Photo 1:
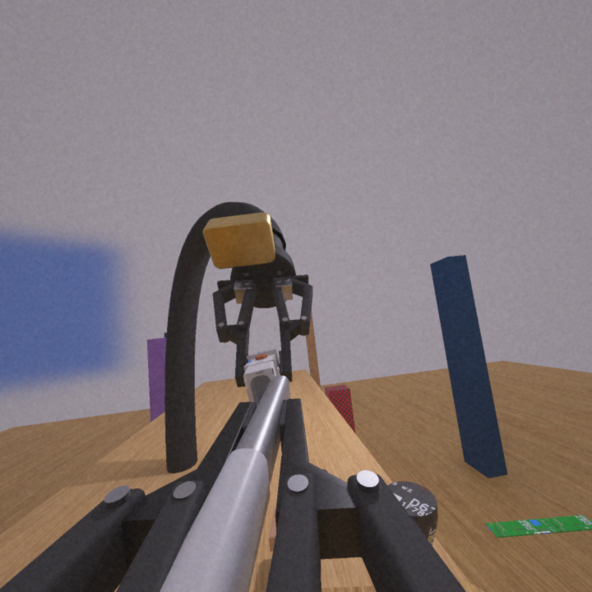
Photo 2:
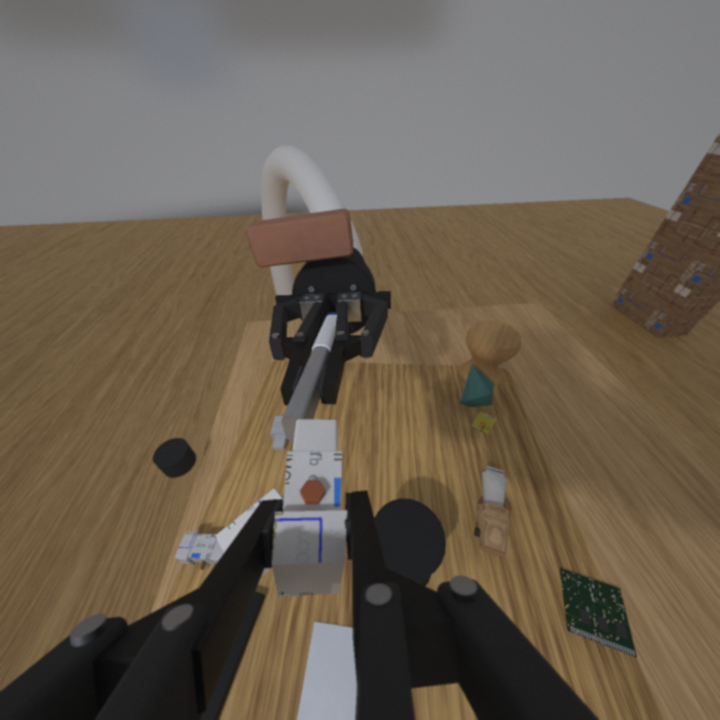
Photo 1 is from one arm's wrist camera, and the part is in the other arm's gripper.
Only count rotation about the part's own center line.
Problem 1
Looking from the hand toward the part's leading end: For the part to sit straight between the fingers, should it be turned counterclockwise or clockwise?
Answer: counterclockwise
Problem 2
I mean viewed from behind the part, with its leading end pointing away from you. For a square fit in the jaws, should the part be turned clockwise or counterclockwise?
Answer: counterclockwise
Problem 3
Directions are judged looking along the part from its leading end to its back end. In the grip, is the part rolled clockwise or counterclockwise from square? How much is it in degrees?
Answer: 8° counterclockwise
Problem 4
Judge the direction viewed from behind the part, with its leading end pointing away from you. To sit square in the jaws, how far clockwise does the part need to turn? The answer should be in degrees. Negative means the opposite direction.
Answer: -8
